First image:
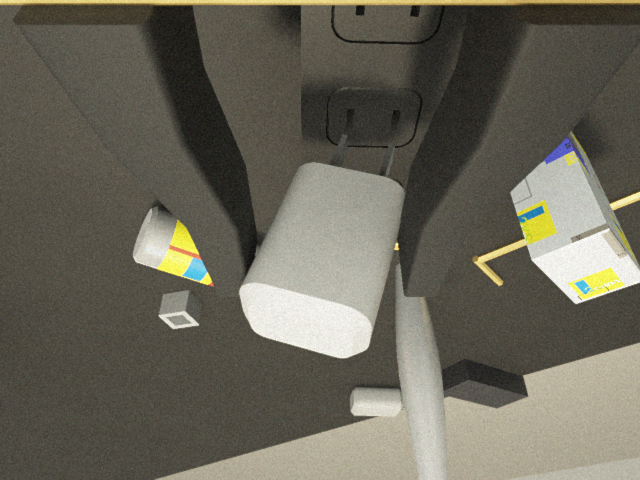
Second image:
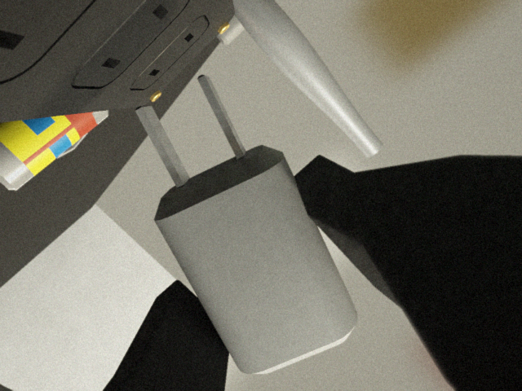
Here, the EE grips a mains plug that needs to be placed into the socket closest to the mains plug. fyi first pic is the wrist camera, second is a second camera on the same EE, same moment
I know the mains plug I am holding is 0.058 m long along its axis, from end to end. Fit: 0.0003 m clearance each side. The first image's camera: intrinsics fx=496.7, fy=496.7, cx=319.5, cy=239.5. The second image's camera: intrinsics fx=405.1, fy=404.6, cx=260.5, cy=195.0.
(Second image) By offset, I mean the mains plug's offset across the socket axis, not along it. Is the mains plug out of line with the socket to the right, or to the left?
left
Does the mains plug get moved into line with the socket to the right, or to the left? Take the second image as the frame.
right
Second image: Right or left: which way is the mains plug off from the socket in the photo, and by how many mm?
Left, 2 mm
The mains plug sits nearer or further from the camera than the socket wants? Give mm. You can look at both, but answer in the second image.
Further, 1 mm.
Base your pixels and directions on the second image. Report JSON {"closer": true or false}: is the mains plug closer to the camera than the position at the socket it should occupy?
{"closer": false}
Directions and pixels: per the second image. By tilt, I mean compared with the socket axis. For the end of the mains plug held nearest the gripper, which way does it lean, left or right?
left
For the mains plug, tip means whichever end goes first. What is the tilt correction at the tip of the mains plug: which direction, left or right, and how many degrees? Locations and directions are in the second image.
Left, 17°
